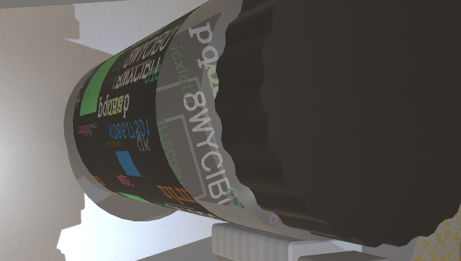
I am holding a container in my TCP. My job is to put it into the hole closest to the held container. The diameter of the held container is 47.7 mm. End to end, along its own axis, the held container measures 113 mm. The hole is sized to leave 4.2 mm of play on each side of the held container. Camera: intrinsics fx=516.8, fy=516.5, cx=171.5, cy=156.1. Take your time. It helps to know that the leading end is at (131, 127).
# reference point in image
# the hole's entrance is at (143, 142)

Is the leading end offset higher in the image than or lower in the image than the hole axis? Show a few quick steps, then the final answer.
Leading end at (131, 127), hole at (143, 142)
Gap along the axis ≈ 4.7 mm
Pushed straight in, it lands at (126, 128)
Its miss has a component of 17.4 px up in the image
Scale that way ≈ 2.82 px/mm
Offset = 17.4 / 2.82 = 6.2 mm
Answer: higher

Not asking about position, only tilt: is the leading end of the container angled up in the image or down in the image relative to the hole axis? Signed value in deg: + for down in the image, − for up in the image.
-2

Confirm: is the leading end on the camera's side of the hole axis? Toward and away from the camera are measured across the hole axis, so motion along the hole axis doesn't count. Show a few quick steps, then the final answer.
Leading end at (131, 127), hole at (143, 142)
Gap along the axis ≈ 4.7 mm
Pushed straight in, it lands at (126, 128)
Its miss has a component of 13.9 px towards the camera
Scale that way ≈ 2.58 px/mm
Offset = 13.9 / 2.58 = 5.4 mm
Answer: yes

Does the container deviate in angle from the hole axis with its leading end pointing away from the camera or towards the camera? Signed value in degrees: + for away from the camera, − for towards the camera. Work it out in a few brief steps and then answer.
Leading end at (131, 127)
50 mm back along its center line: (197, 118)
If it were straight, that would be at (207, 107)
The difference has a component of 12.2 px towards the camera
At about 3.32 px/mm, that's 12.2 / 3.32 = 3.7 mm
Its back end leans asin(3.7 / 50) = 4° that way, so its leading end points away from the camera
Answer: 4
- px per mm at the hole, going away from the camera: 2.5
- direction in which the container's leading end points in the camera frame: [-0.40, 0.00, 0.91]
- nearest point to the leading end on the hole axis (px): (149, 141)
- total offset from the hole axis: 8.2 mm
